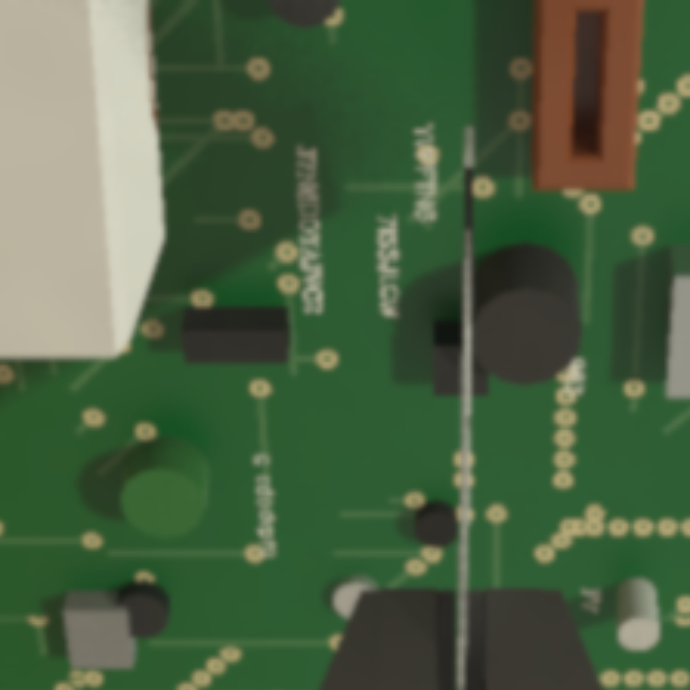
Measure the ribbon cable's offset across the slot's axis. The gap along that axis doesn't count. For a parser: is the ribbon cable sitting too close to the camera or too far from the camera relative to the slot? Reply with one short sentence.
It is too far from the camera.
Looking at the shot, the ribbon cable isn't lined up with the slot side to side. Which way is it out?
Left
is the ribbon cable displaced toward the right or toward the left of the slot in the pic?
toward the left
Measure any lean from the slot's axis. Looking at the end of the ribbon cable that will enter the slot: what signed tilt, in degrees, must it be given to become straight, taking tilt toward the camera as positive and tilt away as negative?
-11°
